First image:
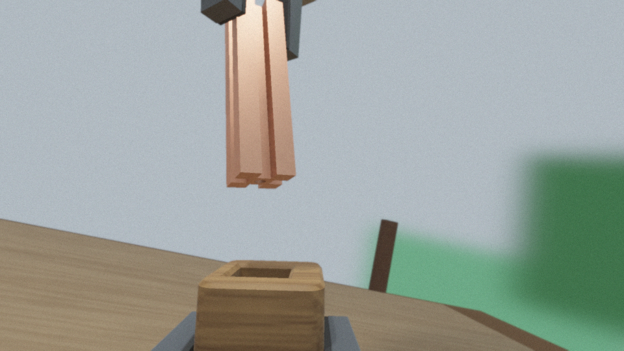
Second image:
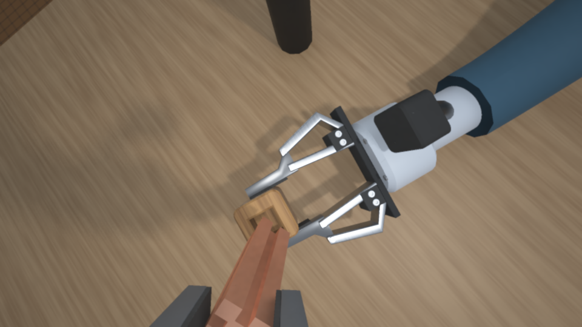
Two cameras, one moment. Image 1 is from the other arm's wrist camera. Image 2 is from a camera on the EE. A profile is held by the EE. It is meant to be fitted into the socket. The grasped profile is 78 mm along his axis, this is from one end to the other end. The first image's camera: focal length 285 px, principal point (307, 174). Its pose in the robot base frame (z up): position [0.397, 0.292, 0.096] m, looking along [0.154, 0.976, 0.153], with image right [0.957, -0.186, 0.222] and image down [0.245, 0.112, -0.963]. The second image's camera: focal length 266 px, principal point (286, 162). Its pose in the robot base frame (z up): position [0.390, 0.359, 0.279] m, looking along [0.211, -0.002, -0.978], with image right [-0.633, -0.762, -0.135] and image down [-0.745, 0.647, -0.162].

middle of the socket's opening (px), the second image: (267, 225)
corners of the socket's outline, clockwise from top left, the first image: (225, 275), (241, 263), (291, 264), (287, 277)
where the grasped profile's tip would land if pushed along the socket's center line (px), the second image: (271, 225)
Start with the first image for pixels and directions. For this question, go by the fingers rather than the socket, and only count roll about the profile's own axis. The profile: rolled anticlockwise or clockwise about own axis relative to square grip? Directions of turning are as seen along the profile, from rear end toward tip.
clockwise
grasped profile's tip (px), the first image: (260, 181)
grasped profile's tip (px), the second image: (268, 236)
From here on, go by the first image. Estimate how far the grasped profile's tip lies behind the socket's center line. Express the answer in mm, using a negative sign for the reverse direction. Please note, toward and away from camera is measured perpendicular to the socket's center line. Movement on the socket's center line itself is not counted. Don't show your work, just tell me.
-2.9
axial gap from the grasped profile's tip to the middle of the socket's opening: 32.1 mm
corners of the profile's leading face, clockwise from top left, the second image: (263, 216), (290, 233), (273, 257), (247, 240)
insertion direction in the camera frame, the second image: [0.01, 0.01, 1.00]
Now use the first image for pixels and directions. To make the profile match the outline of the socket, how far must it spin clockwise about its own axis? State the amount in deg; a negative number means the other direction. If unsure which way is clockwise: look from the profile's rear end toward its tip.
29
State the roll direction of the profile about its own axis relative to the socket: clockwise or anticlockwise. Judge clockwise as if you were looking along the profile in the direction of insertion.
anticlockwise
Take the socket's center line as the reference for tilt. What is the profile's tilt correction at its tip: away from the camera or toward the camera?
The tip needs 10° away from the camera.
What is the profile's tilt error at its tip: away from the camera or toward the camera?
The tip is off by 10° toward the camera.
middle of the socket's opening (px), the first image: (261, 269)
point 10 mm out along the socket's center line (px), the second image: (265, 228)
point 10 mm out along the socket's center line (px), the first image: (263, 241)
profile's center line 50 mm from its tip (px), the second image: (251, 285)
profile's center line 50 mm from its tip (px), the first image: (255, 65)
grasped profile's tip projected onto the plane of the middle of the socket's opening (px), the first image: (256, 271)
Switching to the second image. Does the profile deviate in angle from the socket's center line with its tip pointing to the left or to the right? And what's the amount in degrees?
right, 5 degrees
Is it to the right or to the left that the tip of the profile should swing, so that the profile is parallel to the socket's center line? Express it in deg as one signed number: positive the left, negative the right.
5
